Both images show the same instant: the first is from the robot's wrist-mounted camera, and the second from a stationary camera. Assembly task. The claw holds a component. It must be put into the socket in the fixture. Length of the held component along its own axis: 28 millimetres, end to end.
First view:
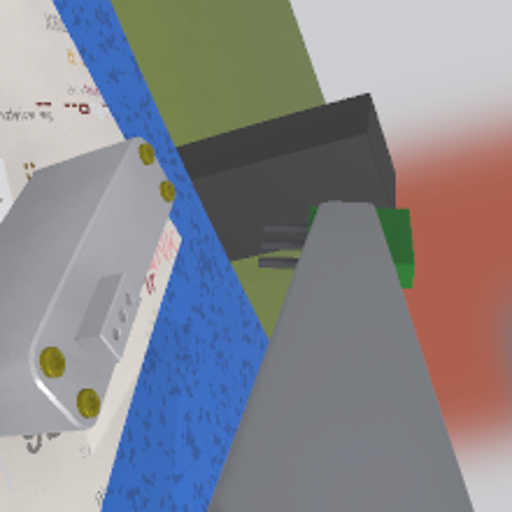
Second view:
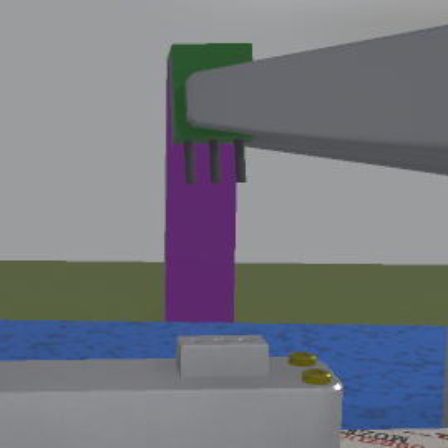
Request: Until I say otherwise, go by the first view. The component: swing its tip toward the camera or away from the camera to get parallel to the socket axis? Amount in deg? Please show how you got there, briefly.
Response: If it were straight, the component would be seen about 70° from end-on
It's seen about 83° from end-on
Its rear end leans 83 - 70 = 13° away from the camera, so its tip points toward the camera
So: Away, 13 degrees
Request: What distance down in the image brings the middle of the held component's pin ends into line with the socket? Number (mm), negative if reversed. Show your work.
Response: Tip at (261,244), socket at (123,315)
Gap along the axis ≈ 34.8 mm
Pushed straight in, it lands at (109,279)
Its miss has a component of 38.4 px up in the image
Scale that way ≈ 4.81 px/mm
Offset = 38.4 / 4.81 = 8.0 mm
So: 8.0
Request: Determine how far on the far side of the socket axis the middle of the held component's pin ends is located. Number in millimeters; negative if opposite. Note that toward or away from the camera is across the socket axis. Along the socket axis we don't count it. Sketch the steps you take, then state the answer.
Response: The first view: tip at (261,244), socket at (123,315)
The second view: tip at (216,182), socket at (222,340)
Let g be the gap along the axis, d the offset away from the first view's camera, and s the offset downward in the first view
s ≈ -8.0 mm
In the first view it looks 27.9 mm out along the axis: 0.84 g + 0.54 d + 0.02 s = 27.9
In the second view it looks -1.8 mm across the axis (right is positive): -0.87 d + 0.49 s = -1.8
Solving: g = 35.0 mm, d = -2.4 mm
So: -2.4
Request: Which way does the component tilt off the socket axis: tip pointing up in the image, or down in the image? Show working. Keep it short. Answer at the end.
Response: Tip at (261,244)
20 mm back along its center line: (368,246)
If it were straight, that would be at (364,220)
The difference has a component of 26.1 px down in the image
At about 5.46 px/mm, that's 26.1 / 5.46 = 4.8 mm
Its rear end leans asin(4.8 / 20) = 14° that way, so its tip points up in the image
So: Up
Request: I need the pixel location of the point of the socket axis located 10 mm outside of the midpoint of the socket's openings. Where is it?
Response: (163,307)
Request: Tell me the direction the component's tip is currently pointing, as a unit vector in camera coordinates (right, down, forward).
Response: [-1.00, -0.02, 0.00]
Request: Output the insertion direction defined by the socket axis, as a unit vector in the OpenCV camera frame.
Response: [-0.95, 0.23, 0.20]
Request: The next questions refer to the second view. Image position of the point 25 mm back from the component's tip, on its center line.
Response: (210,61)
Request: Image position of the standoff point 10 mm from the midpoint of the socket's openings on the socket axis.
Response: (223,294)
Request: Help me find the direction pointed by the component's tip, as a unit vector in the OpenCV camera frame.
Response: [0.03, 0.99, -0.15]
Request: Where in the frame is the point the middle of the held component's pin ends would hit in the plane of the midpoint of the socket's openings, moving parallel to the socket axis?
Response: (212,350)
